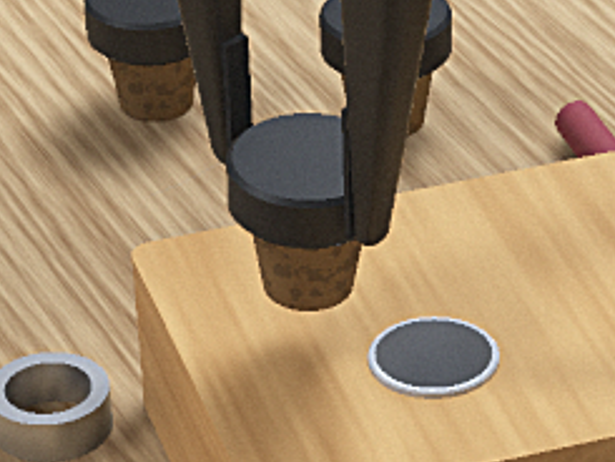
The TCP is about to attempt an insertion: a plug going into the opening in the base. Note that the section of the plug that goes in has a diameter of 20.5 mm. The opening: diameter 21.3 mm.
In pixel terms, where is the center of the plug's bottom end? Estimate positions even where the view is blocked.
x=308, y=284

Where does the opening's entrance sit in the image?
x=433, y=353

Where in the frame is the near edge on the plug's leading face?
x=308, y=311

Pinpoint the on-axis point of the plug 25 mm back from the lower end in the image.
x=308, y=167

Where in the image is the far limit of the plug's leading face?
x=308, y=257

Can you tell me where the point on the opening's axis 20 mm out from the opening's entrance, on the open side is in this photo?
x=433, y=260

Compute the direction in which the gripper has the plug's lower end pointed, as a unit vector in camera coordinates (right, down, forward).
[-0.02, 0.72, 0.69]

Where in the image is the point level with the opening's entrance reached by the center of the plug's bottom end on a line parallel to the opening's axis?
x=310, y=331

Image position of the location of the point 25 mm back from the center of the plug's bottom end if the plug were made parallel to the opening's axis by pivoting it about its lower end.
x=303, y=164

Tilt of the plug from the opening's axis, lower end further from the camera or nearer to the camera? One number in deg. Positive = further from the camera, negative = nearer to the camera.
2

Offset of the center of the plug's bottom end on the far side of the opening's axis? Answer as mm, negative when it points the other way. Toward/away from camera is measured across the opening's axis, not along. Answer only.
7.8

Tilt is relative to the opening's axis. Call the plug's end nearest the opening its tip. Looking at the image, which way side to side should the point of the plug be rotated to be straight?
Right

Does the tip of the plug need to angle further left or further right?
Further right
